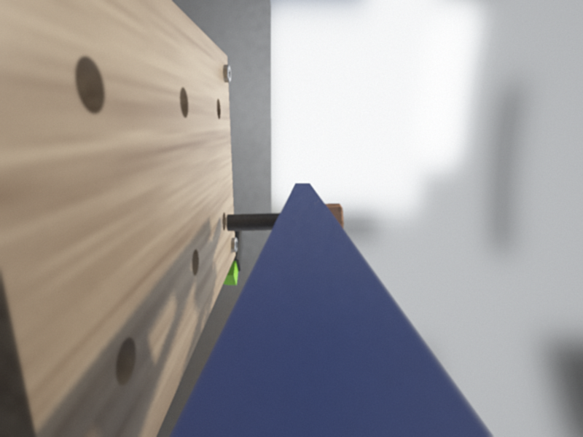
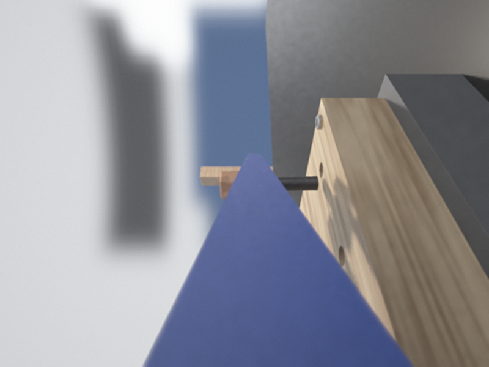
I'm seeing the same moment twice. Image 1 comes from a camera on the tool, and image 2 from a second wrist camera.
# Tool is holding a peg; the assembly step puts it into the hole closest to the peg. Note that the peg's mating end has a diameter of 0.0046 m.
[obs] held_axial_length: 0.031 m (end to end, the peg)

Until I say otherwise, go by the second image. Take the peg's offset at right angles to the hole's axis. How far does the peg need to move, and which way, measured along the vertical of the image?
4.2 mm toward the top
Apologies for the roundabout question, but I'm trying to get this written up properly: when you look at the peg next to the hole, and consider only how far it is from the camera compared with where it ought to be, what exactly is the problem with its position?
It's too close to the camera
